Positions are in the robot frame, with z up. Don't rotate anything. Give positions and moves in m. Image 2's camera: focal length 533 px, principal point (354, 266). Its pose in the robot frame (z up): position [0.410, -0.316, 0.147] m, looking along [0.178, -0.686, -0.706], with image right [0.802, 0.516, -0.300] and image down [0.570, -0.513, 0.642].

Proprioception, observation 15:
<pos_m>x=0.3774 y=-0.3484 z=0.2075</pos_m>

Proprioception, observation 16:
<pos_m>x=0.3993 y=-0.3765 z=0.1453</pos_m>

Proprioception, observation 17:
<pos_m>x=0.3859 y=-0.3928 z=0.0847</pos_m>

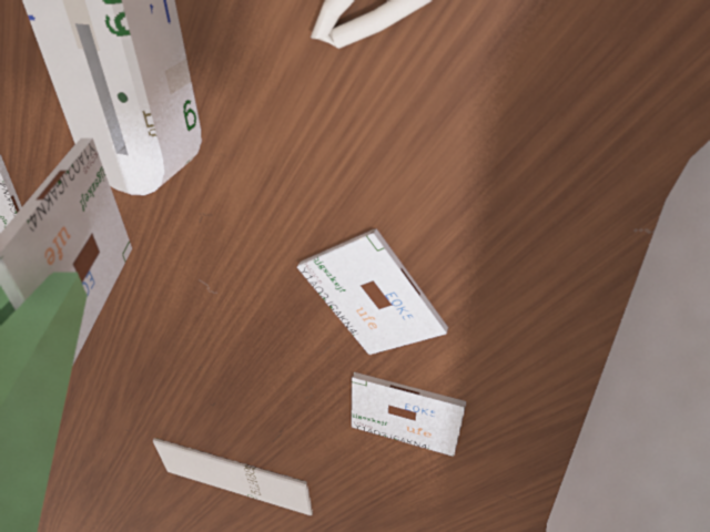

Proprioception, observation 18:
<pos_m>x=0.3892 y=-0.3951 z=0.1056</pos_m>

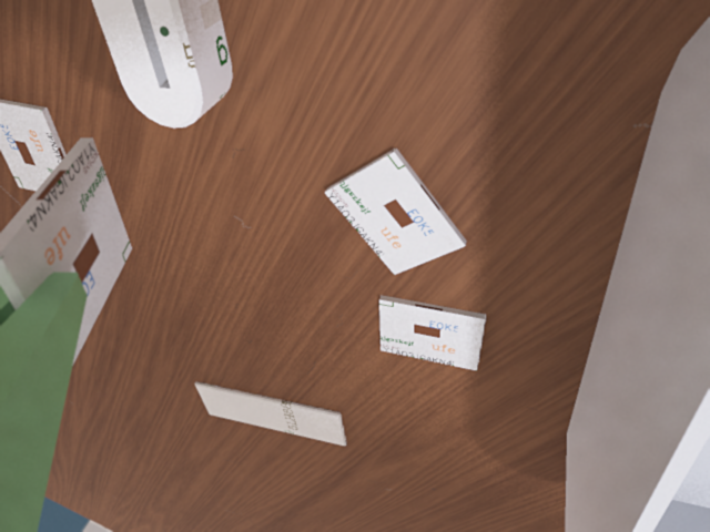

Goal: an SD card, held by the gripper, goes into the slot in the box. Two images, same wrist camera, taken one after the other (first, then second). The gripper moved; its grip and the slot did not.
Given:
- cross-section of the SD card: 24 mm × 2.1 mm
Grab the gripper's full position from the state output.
x=0.3892 y=-0.3951 z=0.1056
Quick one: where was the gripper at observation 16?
x=0.3993 y=-0.3765 z=0.1453
